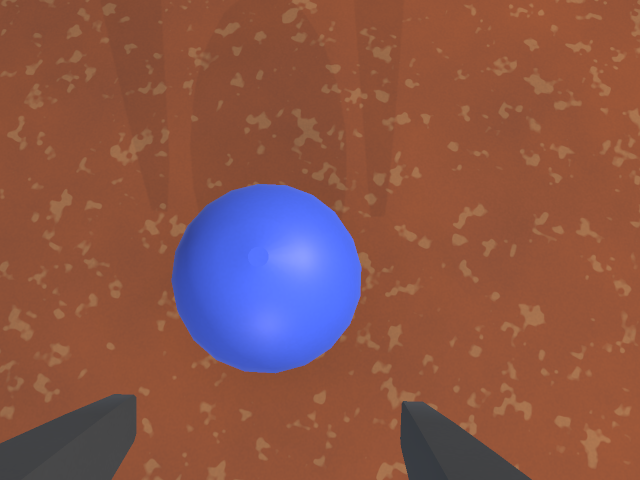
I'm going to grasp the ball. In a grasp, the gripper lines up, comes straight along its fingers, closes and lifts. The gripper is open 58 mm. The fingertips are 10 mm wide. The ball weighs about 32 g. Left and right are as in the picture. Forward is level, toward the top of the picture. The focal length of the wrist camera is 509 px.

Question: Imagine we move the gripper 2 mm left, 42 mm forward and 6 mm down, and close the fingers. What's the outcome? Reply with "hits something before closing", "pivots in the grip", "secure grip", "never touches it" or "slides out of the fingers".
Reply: secure grip
